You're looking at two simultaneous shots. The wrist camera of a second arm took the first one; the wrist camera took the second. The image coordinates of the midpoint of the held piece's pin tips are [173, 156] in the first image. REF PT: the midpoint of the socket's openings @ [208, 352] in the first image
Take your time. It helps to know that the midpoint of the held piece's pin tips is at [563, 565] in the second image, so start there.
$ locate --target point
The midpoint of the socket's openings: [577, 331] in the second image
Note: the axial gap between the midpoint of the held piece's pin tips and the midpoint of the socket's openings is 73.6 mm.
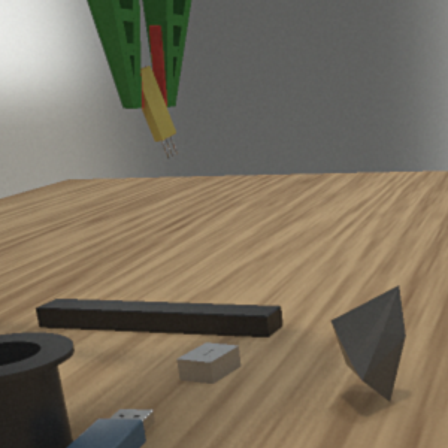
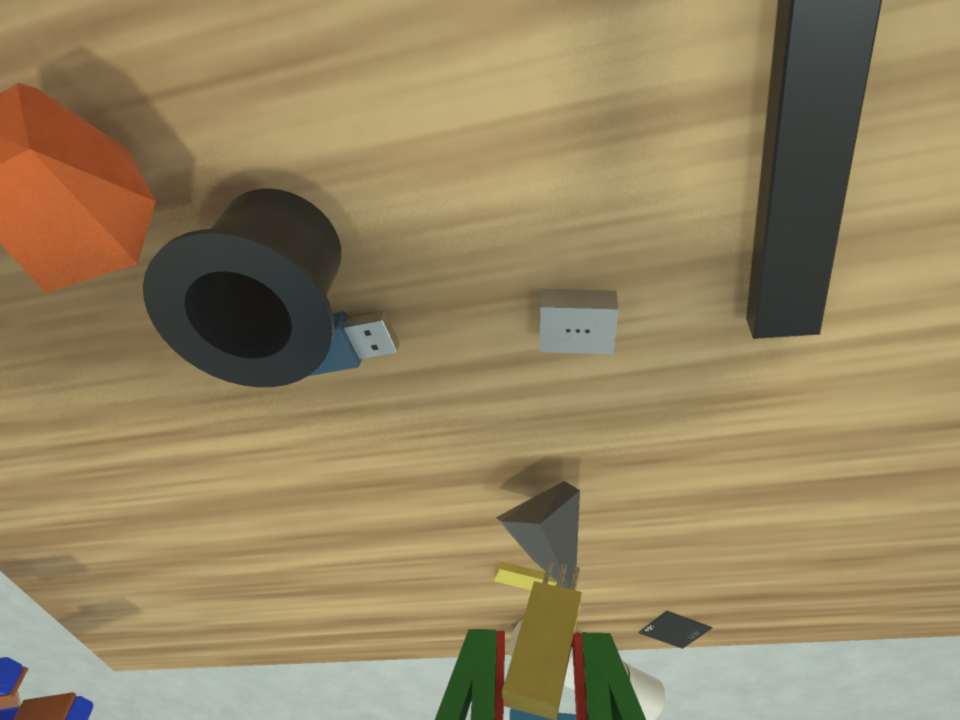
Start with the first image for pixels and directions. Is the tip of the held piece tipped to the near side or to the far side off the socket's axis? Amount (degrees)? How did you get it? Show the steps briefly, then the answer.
If it were straight, the held piece would be seen about 85° from end-on
It's seen about 82° from end-on
Its tail end leans 85 - 82 = 3° to the near side, so its tip points to the far side
Answer: 3° to the far side
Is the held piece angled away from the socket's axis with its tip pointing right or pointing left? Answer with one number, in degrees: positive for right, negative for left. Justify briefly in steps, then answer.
Tip at [173, 156]
20 mm back along its center line: [150, 98]
If it were straight, that would be at [165, 95]
The difference has a component of 15.4 px left
At about 3.02 px/mm, that's 15.4 / 3.02 = 5.1 mm
Its tail end leans asin(5.1 / 20) = 15° that way, so its tip points right
Answer: 15
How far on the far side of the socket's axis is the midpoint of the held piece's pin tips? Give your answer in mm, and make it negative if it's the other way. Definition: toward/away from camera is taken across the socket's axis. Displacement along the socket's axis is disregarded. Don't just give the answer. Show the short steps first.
The first image: tip at [173, 156], socket at [208, 352]
The second image: tip at [563, 565], socket at [577, 331]
Let g be the gap along the axis, d the offset away from the first image's camera, and s the offset to the right in the first image
s ≈ -3.1 mm
In the first image it looks 69.2 mm out along the axis: 0.95 g + 0.31 d = 69.2
In the second image it looks -3.8 mm across the axis (right is positive): 0.85 d + 0.52 s = -3.8
Solving: g = 73.7 mm, d = -2.6 mm
Answer: -2.6
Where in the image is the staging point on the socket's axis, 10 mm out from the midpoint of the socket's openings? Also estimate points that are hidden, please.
[205, 327]
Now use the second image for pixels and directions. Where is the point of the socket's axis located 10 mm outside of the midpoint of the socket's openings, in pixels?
[578, 355]
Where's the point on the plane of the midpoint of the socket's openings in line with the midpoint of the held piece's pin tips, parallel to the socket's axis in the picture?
[563, 327]
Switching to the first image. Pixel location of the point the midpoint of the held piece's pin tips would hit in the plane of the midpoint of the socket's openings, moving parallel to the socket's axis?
[200, 355]
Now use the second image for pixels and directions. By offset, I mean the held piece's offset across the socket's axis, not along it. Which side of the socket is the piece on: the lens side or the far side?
the lens side
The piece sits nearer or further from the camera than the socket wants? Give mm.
Nearer, 1.3 mm.
